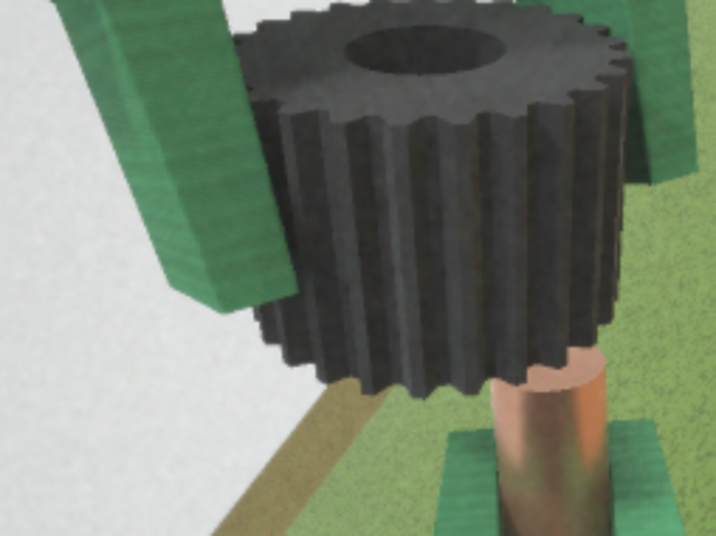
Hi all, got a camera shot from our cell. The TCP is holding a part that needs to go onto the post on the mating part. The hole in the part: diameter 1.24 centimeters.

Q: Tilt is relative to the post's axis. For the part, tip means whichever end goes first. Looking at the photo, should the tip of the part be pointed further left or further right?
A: It should be pointed further right.
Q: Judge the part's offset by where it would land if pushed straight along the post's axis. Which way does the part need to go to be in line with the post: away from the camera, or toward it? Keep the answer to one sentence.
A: It needs to go away from the camera.
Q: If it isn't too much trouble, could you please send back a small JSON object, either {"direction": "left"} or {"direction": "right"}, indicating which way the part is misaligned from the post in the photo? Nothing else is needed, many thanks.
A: {"direction": "left"}
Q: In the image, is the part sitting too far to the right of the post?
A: No
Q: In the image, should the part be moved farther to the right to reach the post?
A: Yes
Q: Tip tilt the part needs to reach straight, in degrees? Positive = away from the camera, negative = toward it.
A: -8°
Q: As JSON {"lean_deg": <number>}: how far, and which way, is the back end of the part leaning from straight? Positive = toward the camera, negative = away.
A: {"lean_deg": 8}
